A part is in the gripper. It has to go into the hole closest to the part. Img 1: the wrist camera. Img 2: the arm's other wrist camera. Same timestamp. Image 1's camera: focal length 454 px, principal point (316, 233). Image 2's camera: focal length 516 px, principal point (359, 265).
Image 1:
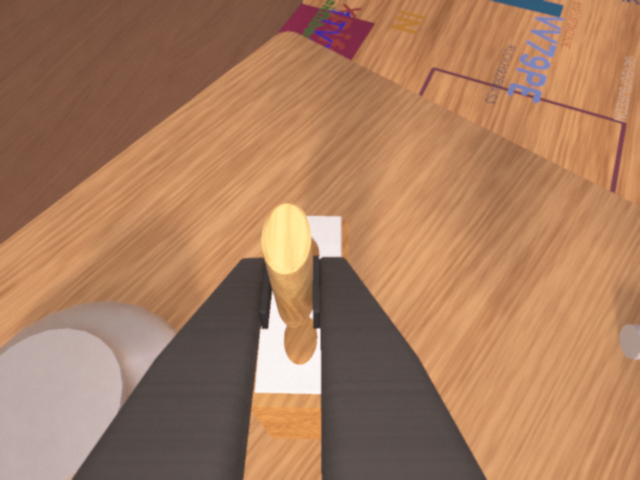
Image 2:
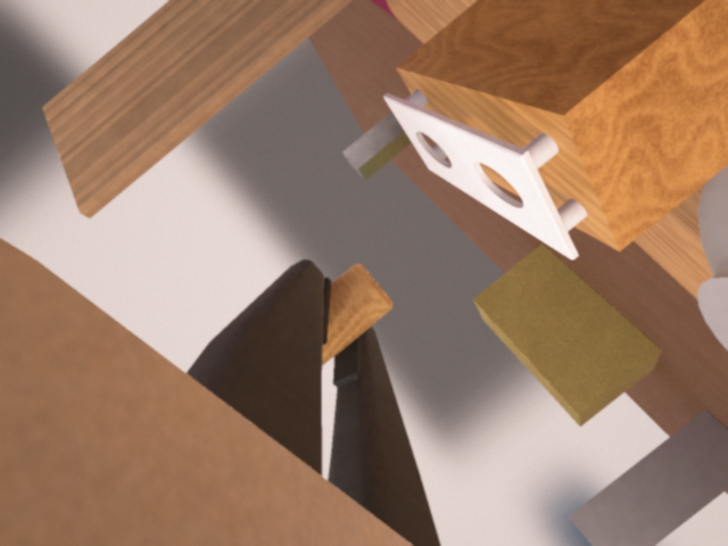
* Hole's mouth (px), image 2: (497, 184)
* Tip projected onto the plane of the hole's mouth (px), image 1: (300, 337)
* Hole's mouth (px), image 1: (300, 337)
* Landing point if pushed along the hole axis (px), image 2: (497, 184)
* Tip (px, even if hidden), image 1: (295, 298)
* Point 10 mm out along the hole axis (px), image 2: (462, 212)
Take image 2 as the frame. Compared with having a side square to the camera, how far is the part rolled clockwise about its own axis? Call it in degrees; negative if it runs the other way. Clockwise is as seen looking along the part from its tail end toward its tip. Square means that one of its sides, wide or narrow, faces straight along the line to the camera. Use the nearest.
33
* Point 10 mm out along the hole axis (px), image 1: (299, 328)
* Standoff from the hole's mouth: 35 mm
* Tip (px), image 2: (376, 282)
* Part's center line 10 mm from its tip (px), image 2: (342, 310)
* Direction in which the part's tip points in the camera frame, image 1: [0.01, 0.50, 0.87]
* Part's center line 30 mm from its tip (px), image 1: (288, 249)
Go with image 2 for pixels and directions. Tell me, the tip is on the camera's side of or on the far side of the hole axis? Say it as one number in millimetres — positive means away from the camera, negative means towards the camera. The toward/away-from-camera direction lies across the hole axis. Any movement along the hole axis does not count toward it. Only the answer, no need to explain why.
0
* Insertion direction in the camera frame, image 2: [0.78, -0.63, -0.03]
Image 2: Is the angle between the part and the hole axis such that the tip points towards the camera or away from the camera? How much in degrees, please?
Away, 1°
